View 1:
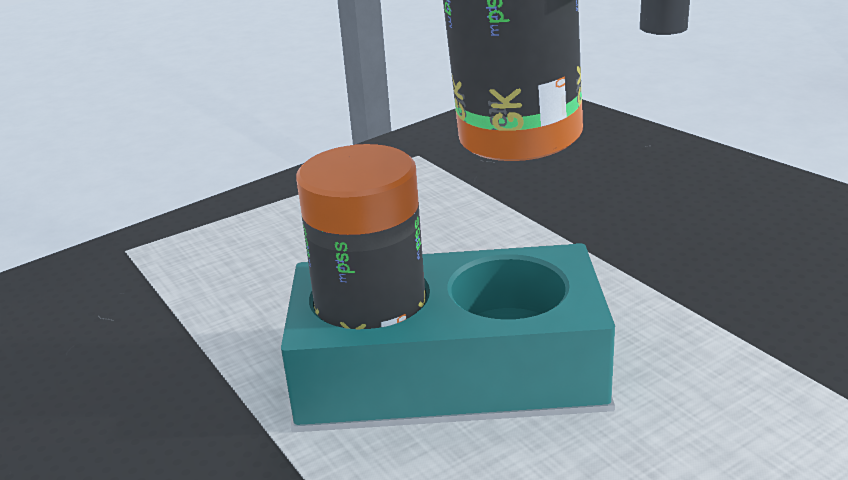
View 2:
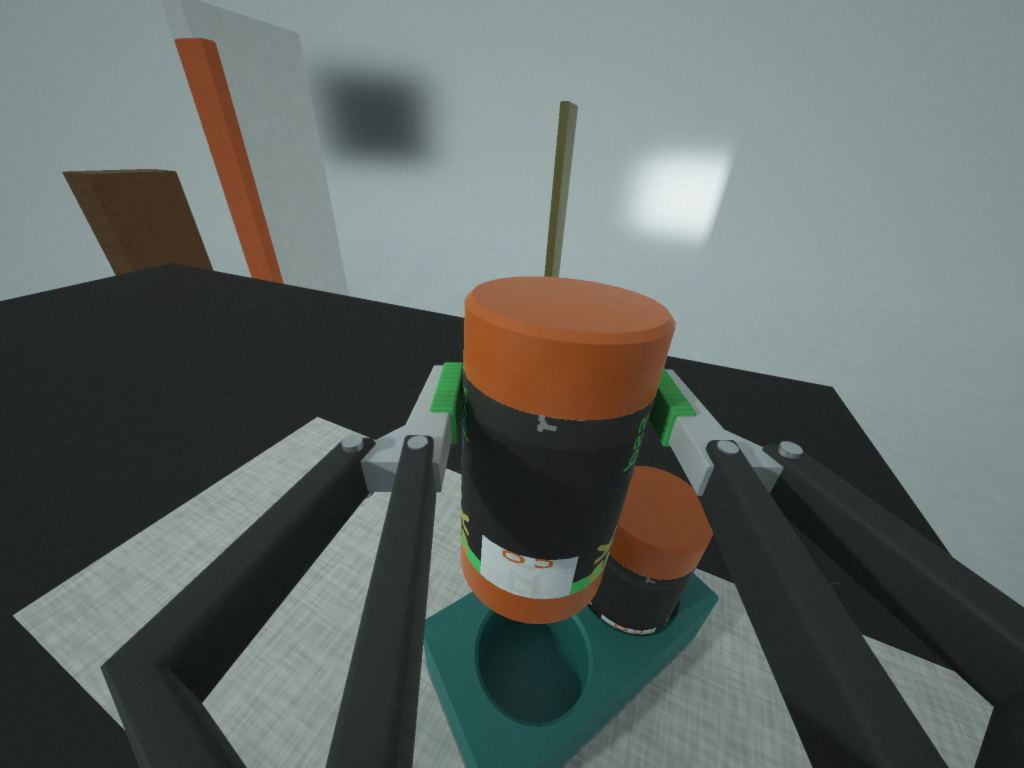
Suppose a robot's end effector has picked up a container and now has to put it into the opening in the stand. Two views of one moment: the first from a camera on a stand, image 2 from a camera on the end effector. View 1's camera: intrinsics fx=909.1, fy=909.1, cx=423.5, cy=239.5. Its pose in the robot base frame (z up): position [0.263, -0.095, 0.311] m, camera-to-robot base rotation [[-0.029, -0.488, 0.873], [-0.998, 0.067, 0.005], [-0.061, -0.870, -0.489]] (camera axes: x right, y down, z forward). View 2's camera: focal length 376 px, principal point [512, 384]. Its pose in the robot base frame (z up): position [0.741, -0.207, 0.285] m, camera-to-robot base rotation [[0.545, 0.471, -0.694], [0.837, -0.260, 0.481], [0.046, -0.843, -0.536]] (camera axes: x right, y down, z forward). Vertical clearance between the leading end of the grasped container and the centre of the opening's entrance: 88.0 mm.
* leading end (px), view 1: [520, 133]
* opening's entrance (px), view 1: [508, 285]
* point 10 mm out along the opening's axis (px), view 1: [507, 269]
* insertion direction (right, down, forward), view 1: [0.06, 0.87, 0.49]
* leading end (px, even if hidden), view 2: [530, 554]
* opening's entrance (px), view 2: [533, 650]
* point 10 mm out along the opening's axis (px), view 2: [535, 641]
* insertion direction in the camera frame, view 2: [-0.05, 0.84, 0.54]
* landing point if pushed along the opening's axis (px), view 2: [519, 650]
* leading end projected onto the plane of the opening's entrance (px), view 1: [522, 288]
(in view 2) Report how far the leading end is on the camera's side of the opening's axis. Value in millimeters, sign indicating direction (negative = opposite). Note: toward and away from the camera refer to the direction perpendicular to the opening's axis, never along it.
2.0
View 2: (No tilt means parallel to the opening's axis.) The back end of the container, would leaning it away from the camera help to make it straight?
No
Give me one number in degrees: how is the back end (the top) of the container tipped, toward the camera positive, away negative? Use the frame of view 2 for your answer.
-5°
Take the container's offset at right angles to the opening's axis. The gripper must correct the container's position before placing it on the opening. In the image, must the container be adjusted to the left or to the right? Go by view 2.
To the right
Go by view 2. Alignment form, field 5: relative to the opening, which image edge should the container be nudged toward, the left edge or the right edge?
Right edge
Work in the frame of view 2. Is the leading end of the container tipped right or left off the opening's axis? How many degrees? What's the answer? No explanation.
1° left
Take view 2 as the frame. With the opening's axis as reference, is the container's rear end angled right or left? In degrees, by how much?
1° right
